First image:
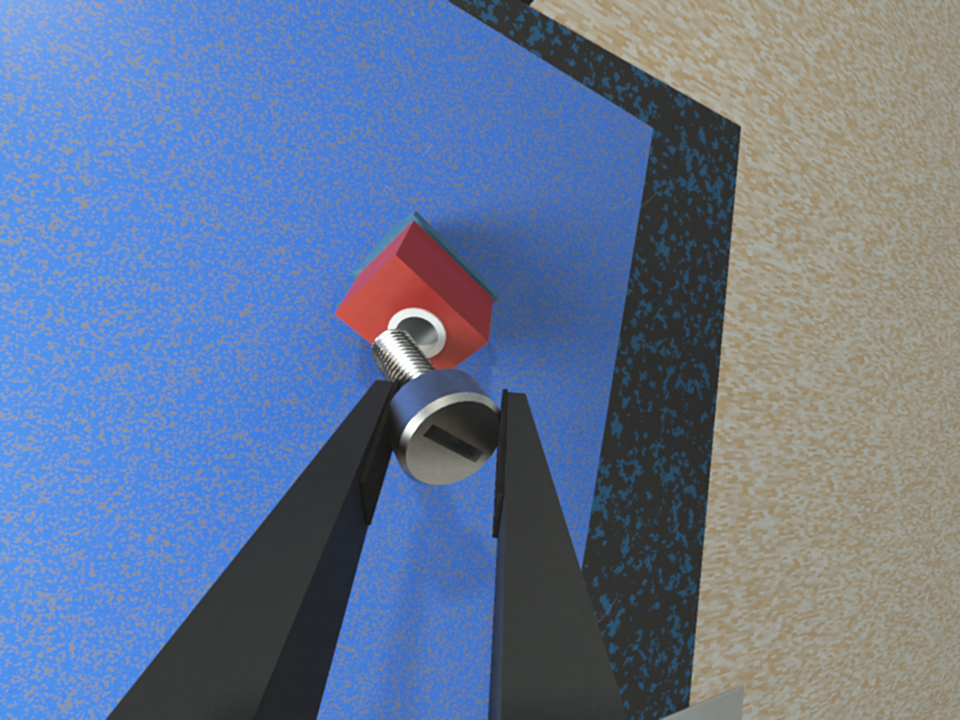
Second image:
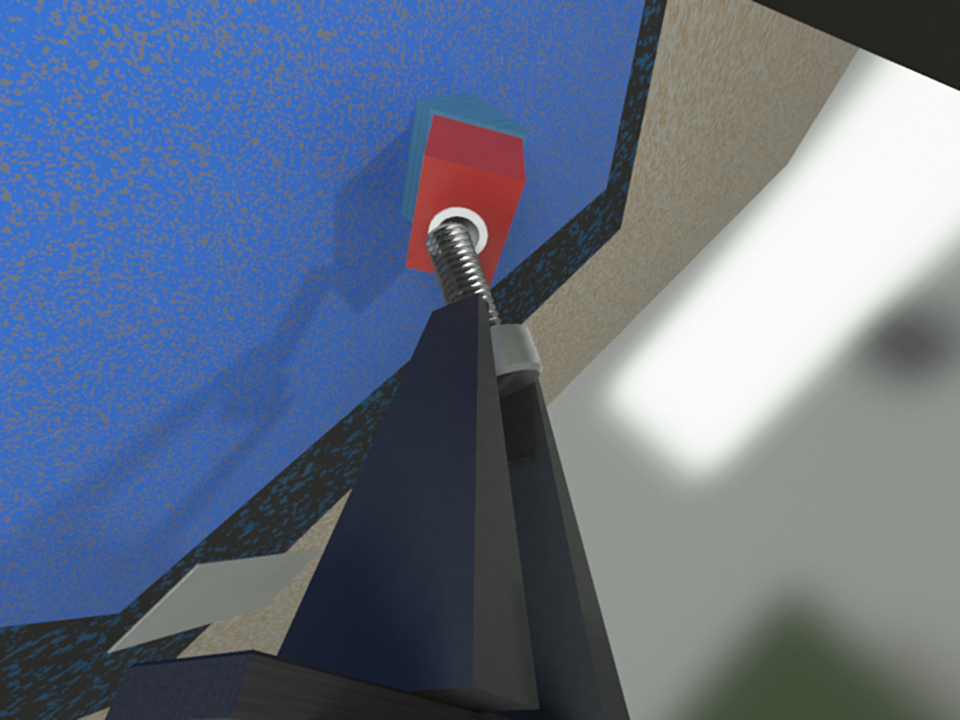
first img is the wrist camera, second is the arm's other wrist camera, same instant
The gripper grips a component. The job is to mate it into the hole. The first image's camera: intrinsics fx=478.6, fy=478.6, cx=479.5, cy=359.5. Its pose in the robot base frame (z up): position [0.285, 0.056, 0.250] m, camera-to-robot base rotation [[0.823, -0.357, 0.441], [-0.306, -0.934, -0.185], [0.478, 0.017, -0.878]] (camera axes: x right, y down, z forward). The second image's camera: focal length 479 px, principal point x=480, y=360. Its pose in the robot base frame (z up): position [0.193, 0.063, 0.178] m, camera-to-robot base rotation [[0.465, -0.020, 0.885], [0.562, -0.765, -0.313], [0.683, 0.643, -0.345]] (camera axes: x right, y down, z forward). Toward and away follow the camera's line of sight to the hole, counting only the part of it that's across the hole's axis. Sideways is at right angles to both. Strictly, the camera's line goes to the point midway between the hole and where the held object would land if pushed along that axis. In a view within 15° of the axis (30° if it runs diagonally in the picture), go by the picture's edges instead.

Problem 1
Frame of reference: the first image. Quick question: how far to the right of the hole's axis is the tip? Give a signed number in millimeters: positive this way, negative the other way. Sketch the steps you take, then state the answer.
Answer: Tip at x=392, y=347, hole at x=416, y=335
Gap along the axis ≈ 9.8 mm
Pushed straight in, it lands at x=398, y=333
Its miss has a component of 18.0 px to the left
Scale that way ≈ 2.69 px/mm
Offset = 18.0 / 2.69 = 6.7 mm
Answer: -6.7
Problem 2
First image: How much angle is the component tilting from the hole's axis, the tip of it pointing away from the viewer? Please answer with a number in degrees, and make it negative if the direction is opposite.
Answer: +16
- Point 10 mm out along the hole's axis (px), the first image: x=411, y=350
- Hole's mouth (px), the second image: x=457, y=235
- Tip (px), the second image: x=446, y=235
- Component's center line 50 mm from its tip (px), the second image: x=490, y=364
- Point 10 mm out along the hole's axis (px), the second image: x=456, y=251
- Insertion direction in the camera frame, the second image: [0.03, -0.74, 0.67]
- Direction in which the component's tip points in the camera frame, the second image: [-0.30, -0.90, 0.31]
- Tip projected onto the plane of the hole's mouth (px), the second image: x=448, y=220
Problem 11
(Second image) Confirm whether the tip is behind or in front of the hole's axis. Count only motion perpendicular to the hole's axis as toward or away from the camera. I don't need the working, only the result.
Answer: In front
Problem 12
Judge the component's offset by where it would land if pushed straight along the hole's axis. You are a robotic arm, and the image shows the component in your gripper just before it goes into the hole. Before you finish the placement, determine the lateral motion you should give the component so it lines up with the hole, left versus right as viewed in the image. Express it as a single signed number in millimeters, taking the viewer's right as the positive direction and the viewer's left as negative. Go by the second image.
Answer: +4.1 mm
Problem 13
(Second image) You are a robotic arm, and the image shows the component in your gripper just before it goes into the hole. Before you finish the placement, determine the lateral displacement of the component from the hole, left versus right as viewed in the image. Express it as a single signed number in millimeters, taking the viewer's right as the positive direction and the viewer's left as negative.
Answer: -4.1 mm
